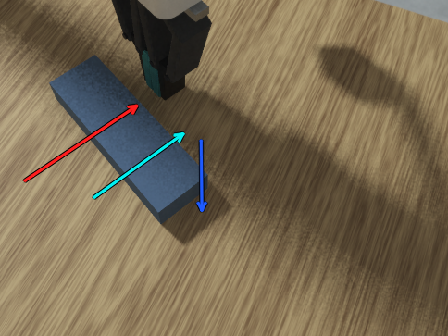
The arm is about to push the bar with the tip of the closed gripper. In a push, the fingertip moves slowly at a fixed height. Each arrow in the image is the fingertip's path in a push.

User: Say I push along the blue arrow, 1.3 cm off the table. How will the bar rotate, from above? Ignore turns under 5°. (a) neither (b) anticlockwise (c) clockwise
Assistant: c
